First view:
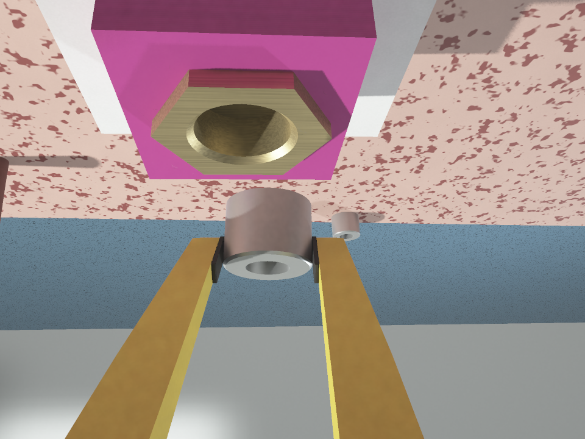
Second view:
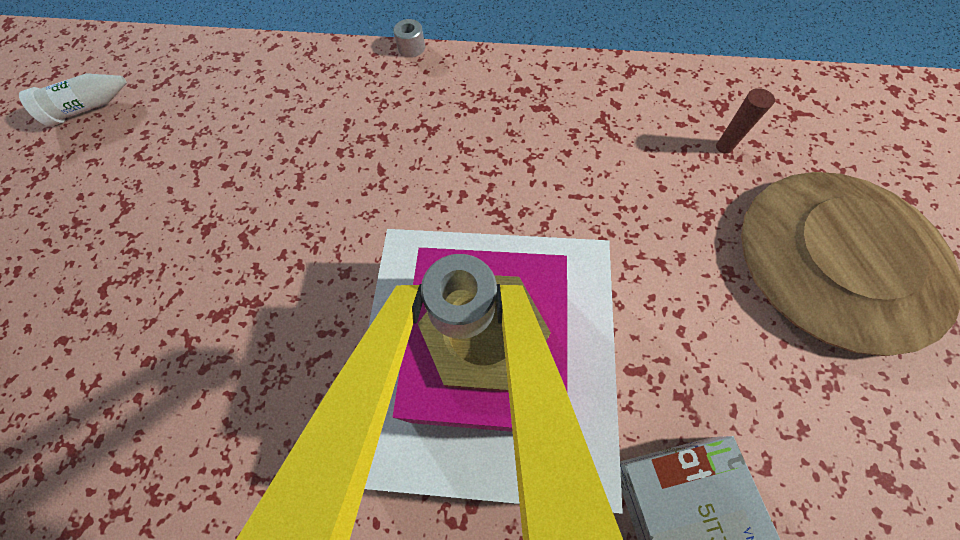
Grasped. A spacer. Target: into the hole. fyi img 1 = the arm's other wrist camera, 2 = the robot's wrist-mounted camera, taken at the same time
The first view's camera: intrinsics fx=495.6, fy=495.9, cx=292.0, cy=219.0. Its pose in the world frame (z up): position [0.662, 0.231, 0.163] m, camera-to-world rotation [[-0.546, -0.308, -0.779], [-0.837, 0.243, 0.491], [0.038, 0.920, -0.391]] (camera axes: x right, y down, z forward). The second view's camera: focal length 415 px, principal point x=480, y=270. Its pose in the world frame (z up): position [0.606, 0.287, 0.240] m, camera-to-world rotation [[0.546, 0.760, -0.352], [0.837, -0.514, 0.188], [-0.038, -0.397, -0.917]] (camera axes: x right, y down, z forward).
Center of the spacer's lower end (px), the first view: x=268, y=206
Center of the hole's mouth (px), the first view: x=242, y=137
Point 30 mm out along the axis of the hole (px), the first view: x=242, y=237
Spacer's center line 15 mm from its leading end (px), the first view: x=267, y=259
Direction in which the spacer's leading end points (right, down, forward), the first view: [0.00, -0.92, 0.40]
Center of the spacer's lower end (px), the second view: x=461, y=305
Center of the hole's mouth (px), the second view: x=483, y=328
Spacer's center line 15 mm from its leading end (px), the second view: x=459, y=290
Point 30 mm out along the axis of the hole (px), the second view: x=480, y=302
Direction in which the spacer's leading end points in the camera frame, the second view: [0.00, 0.39, 0.92]
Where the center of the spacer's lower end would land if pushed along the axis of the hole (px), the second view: x=465, y=322
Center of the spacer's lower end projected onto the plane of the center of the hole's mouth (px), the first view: x=267, y=141

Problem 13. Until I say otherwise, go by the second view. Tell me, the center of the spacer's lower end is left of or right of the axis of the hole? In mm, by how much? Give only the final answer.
Left, 6 mm

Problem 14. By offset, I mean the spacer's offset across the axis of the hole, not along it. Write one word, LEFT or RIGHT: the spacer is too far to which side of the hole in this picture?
LEFT

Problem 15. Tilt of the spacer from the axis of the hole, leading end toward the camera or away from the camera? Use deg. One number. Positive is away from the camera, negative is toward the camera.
1

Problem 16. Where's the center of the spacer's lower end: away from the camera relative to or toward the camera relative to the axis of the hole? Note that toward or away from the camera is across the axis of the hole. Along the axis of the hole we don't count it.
Away

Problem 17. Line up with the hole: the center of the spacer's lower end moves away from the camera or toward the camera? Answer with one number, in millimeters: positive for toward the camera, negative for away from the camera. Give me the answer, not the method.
3

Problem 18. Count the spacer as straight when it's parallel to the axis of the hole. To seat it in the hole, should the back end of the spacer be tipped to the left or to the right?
left

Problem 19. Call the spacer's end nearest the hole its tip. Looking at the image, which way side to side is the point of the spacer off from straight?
Left

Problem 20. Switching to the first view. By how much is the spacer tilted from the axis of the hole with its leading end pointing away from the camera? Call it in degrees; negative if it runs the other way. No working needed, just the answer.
0
